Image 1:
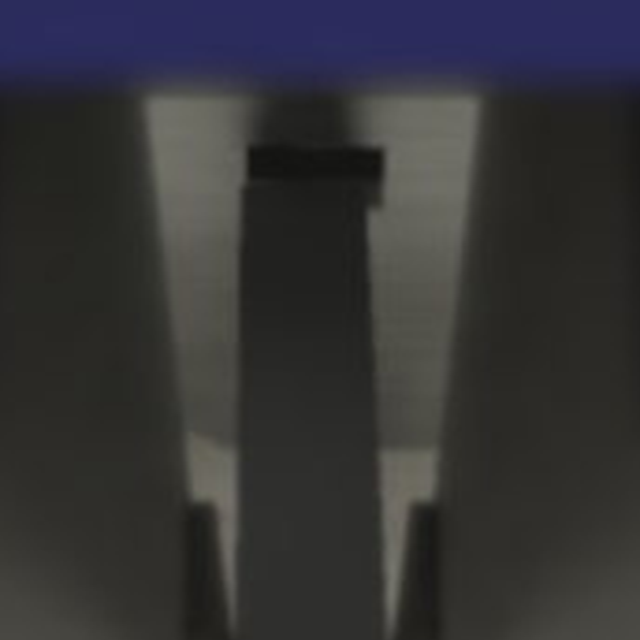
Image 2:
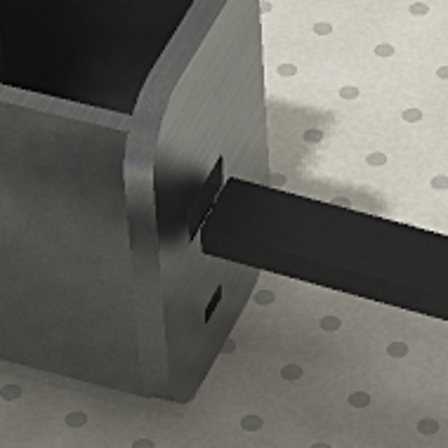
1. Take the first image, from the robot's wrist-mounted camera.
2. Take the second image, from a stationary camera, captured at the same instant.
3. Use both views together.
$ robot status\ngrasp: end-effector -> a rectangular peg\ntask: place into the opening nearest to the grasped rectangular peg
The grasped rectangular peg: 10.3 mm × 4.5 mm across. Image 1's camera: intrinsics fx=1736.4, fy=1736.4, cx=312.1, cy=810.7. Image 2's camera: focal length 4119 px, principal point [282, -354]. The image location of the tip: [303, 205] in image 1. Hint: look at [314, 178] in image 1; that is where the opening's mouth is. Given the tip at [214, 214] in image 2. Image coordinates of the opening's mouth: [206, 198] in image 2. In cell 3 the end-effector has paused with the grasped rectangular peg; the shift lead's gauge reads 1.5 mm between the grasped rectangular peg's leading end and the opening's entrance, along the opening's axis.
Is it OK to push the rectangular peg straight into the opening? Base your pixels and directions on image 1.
No. Swing the rectangular peg's rear end 3 degrees closer to the camera, pivoting on its tip. Move the rectangular peg 0.09 cm right and 0.16 cm closer to the camera. Then guide it straight in.

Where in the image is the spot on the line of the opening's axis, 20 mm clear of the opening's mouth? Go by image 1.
[314, 334]

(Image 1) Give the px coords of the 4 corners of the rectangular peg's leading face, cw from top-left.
[239, 182], [366, 181], [364, 227], [241, 228]

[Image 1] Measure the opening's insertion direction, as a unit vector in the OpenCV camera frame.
[0.00, -0.81, 0.59]

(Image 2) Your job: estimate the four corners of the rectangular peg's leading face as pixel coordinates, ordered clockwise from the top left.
[228, 176], [228, 200], [200, 252], [199, 228]

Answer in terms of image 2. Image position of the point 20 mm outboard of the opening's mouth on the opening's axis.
[347, 233]

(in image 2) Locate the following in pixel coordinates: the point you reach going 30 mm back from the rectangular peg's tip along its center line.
[429, 273]

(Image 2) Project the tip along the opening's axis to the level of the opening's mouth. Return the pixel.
[204, 211]

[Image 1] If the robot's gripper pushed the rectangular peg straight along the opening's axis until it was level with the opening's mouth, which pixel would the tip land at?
[303, 195]
